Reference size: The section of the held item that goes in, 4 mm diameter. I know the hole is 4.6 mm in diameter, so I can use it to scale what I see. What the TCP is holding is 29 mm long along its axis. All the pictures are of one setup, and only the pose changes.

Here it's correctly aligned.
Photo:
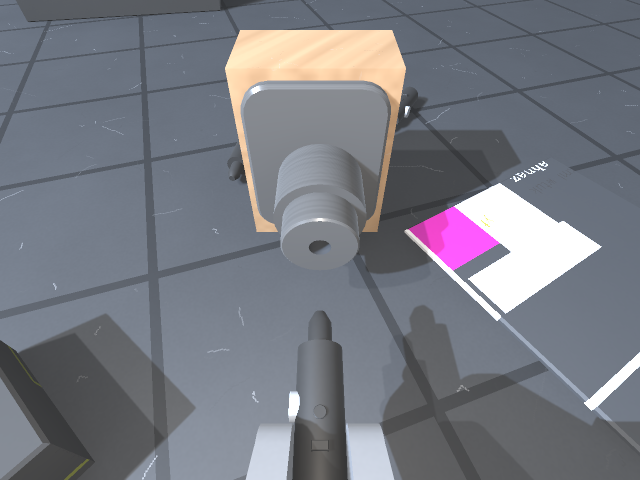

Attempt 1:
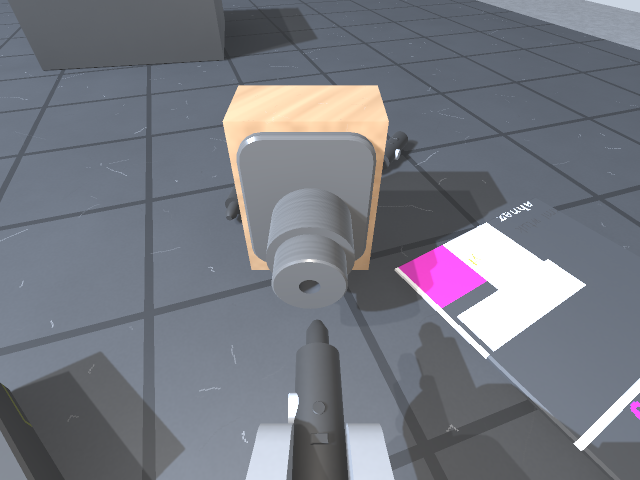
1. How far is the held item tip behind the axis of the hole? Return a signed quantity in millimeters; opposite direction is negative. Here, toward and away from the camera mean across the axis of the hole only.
-3.7
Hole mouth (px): (309, 287)
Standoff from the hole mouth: 11.4 mm

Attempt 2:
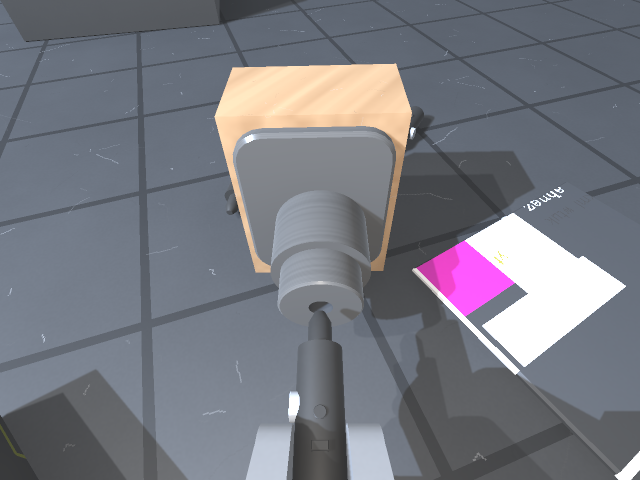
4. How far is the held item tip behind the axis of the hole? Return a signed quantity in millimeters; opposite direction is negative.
-2.9
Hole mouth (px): (320, 307)
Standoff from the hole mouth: 2.8 mm

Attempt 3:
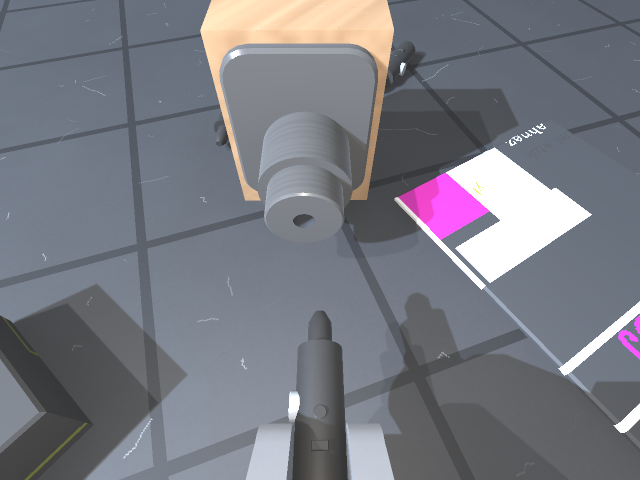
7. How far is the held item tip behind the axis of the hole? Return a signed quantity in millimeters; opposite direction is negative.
1.6
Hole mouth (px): (304, 221)
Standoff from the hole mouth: 19.2 mm

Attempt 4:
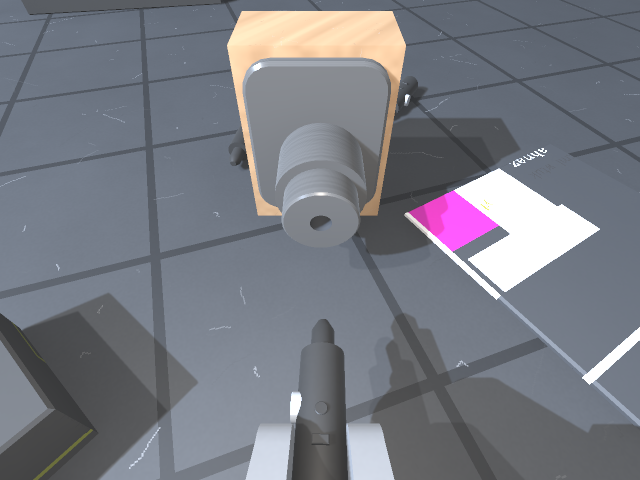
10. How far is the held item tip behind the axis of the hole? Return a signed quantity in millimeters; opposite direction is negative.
5.6
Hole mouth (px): (320, 223)
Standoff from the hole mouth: 19.5 mm

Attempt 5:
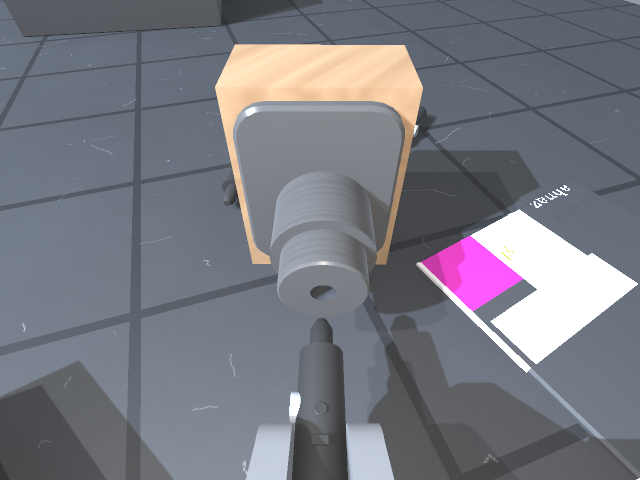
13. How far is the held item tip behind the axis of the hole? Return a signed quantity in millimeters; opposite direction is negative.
5.4
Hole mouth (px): (323, 293)
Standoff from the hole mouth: 2.4 mm

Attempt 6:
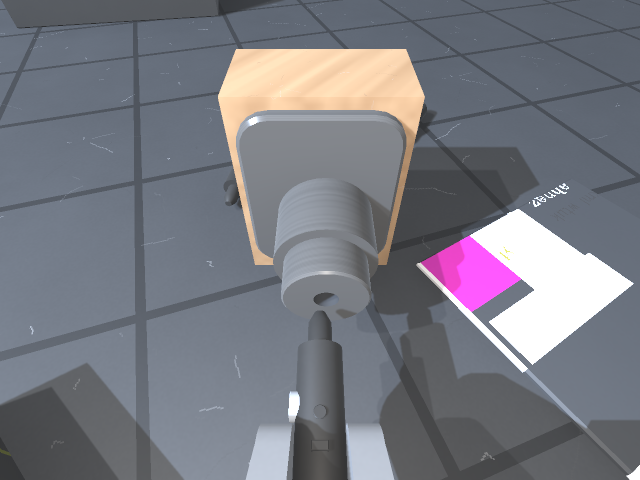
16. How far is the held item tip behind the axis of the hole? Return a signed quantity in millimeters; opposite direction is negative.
0.7
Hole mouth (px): (326, 299)
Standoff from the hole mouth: 2.4 mm

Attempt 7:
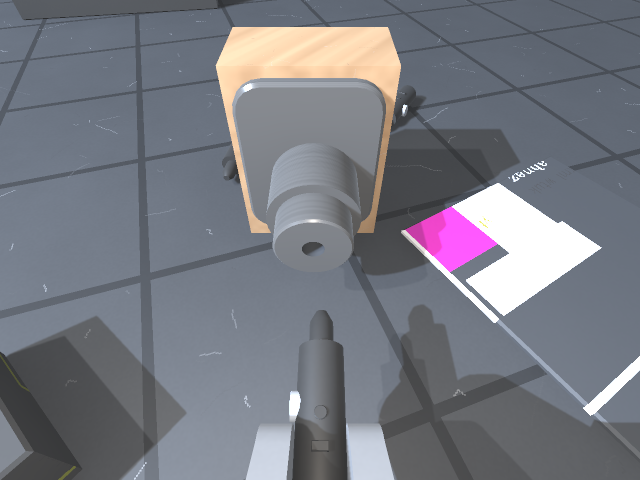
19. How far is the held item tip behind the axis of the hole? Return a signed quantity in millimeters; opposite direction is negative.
0.7
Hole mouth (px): (313, 249)
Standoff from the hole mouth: 13.8 mm
